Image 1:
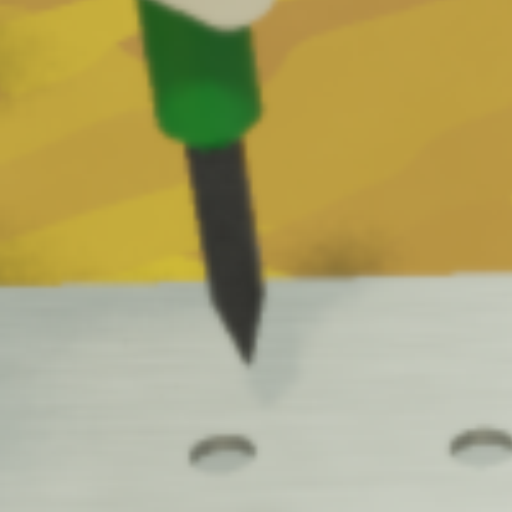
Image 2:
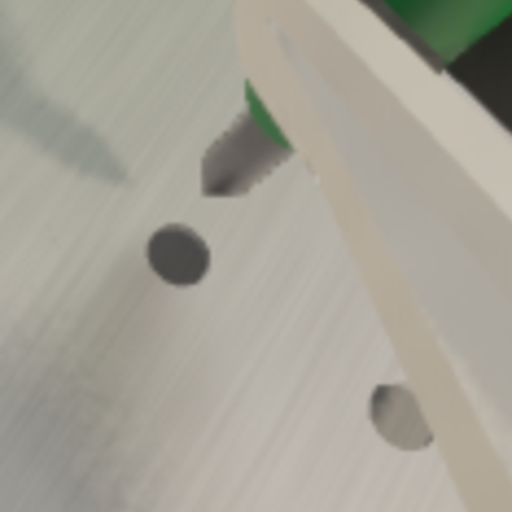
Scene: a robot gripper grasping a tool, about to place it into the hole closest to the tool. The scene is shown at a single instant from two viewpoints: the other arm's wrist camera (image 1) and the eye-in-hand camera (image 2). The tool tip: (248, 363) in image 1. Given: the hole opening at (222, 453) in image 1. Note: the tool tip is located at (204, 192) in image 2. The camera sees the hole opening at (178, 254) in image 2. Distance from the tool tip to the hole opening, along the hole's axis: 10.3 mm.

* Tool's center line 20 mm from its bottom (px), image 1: (223, 202)
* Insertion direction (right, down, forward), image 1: [0.04, 0.86, 0.50]
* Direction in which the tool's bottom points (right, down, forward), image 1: [0.06, 0.83, 0.56]
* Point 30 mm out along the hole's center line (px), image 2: (251, 160)
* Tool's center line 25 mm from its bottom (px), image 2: (283, 117)
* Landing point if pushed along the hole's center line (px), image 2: (182, 222)
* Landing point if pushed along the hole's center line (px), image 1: (257, 444)
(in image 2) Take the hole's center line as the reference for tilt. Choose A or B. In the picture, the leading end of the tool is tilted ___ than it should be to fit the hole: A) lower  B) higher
B
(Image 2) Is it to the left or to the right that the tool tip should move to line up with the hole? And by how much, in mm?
1.0 mm left
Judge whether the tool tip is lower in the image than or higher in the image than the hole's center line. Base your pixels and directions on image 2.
Higher
